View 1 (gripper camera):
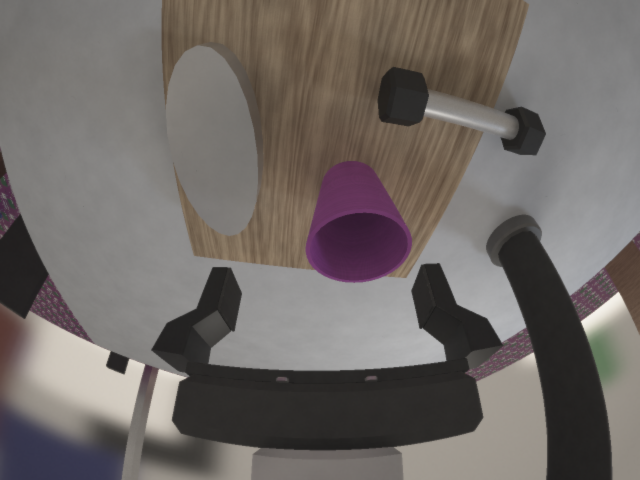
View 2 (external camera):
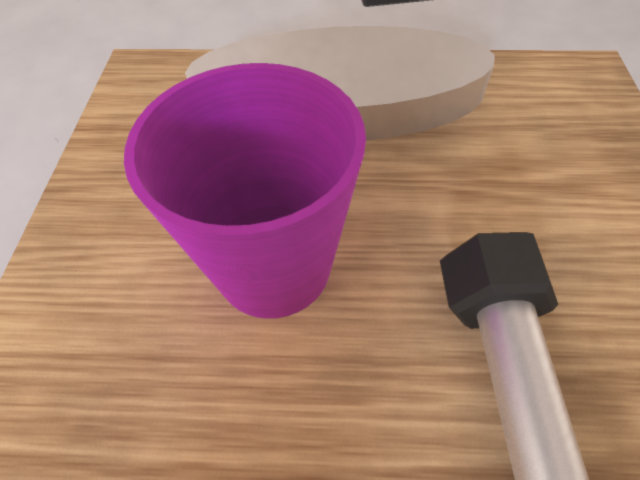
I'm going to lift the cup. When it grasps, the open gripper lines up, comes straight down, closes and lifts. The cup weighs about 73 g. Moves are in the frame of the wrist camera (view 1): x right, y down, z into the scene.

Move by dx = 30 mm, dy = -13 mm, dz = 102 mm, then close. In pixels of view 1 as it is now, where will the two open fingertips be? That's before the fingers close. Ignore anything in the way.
[303, 250] and [408, 248]

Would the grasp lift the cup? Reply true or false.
true
